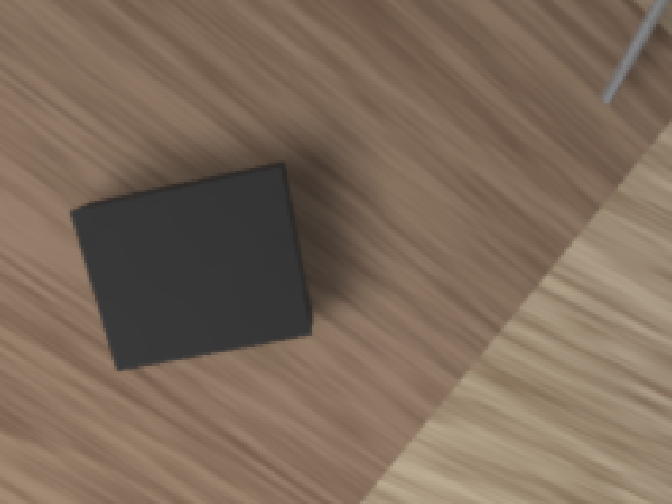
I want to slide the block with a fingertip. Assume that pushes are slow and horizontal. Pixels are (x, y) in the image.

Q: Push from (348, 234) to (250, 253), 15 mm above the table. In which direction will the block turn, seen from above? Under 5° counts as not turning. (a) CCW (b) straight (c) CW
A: b
